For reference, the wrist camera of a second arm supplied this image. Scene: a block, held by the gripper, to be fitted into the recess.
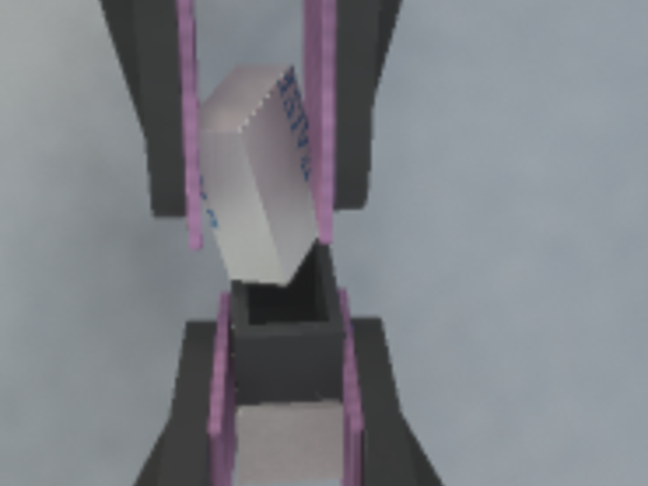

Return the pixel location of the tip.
(283, 245)
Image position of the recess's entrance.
(284, 282)
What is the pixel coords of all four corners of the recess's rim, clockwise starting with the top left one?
(243, 247), (316, 244), (329, 320), (248, 325)
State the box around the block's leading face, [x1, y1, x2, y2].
[230, 209, 333, 285]
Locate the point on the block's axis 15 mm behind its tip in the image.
(251, 142)
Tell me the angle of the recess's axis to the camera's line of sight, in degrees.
54
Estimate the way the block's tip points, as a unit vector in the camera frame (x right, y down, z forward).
[0.23, 0.85, 0.48]
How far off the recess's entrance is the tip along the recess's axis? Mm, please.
3.8 mm
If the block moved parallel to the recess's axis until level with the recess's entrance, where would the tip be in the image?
(283, 271)
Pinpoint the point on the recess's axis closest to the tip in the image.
(284, 256)
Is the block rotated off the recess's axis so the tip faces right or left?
Right
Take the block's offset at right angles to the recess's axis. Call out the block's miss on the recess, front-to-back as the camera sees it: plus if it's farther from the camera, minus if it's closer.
+2.4 mm
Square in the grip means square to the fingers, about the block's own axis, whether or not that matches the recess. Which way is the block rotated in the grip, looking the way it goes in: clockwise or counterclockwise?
clockwise
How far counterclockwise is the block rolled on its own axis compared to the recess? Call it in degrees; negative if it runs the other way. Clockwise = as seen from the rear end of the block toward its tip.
-29
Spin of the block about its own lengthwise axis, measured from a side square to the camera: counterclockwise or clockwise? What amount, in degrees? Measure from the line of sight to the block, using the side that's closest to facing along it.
35 degrees clockwise
